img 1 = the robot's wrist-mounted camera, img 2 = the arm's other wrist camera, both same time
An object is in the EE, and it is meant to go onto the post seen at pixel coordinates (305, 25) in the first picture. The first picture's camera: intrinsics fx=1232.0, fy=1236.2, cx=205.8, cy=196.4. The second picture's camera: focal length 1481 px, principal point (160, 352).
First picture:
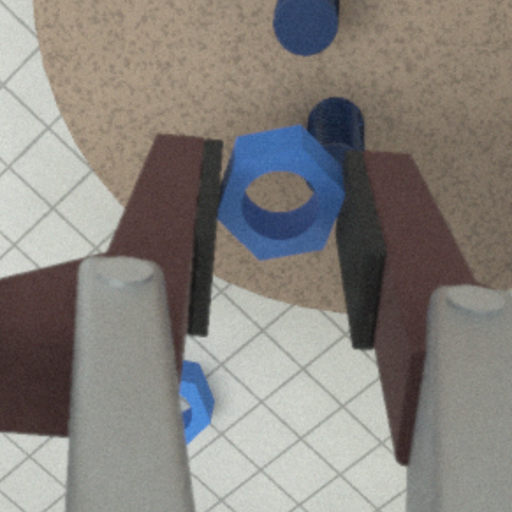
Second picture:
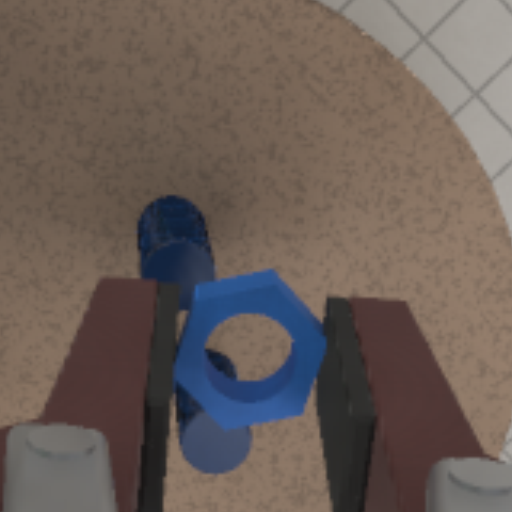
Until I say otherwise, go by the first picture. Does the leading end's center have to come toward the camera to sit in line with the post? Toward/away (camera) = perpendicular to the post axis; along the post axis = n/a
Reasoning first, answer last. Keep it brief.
The first picture: leading end at (279, 179), post at (305, 25)
The second picture: leading end at (247, 338), post at (215, 442)
Let g be the gap along the axis, d the offset away from the first picture's camera, and s the offset to the right in the first picture
s ≈ -0.5 mm
In the first picture it looks 17.9 mm out along the axis: 0.25 g + 0.97 d + 0.01 s = 17.9
In the second picture it looks -9.4 mm out along the axis: 0.41 g - 0.88 d - 0.25 s = -9.4
Solving: g = 10.6 mm, d = 15.7 mm
Answer: Yes
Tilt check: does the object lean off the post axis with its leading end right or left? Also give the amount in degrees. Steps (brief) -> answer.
Leading end at (279, 179)
10 mm back along its center line: (280, 219)
If it were straight, that would be at (275, 213)
The difference has a component of 6.5 px right
At about 9.2 px/mm, that's 6.5 / 9.2 = 0.7 mm
Its tail end leans asin(0.7 / 10) = 4° that way, so its leading end points left
Answer: Left, 4 degrees
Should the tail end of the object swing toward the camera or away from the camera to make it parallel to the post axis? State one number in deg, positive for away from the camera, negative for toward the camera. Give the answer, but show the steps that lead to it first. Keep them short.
Leading end at (279, 179)
10 mm back along its center line: (280, 219)
If it were straight, that would be at (275, 213)
The difference has a component of 5.5 px away from the camera
At about 8.45 px/mm, that's 5.5 / 8.45 = 0.7 mm
Its tail end leans asin(0.7 / 10) = 4° that way, so its leading end points toward the camera
Answer: -4
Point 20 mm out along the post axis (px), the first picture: (298, 74)
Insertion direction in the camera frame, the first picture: [0.11, -0.38, 0.92]
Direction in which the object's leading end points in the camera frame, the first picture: [0.04, -0.45, 0.89]
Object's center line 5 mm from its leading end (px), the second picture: (249, 353)
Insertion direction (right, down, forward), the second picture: [-0.03, -0.35, 0.94]
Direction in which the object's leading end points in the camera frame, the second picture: [0.03, -0.28, 0.96]
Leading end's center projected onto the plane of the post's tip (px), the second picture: (238, 304)
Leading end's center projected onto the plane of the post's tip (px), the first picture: (284, 147)
